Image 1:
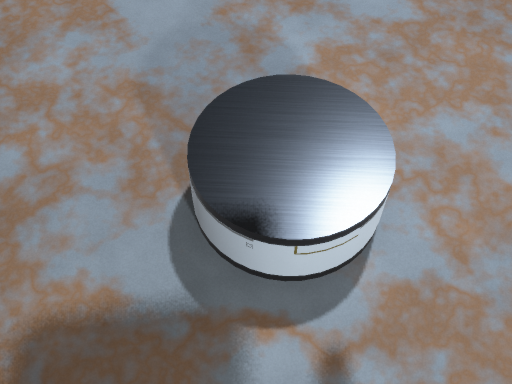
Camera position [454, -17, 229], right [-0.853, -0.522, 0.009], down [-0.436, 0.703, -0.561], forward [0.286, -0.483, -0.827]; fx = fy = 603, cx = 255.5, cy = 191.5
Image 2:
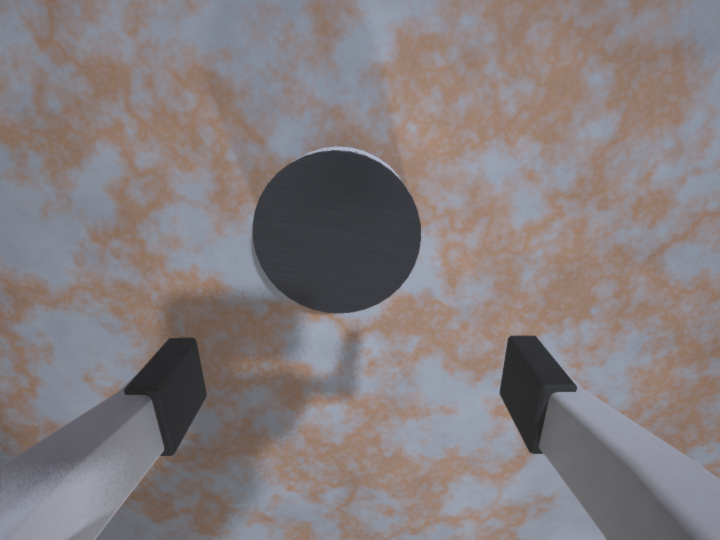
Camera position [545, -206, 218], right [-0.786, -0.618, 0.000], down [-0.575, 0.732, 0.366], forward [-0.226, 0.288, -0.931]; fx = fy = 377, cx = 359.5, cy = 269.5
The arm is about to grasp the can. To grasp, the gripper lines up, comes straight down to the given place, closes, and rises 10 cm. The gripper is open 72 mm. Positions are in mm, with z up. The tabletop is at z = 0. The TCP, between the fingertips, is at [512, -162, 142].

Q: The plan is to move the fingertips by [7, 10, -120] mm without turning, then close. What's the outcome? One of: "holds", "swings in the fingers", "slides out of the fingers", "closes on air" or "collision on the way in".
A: collision on the way in
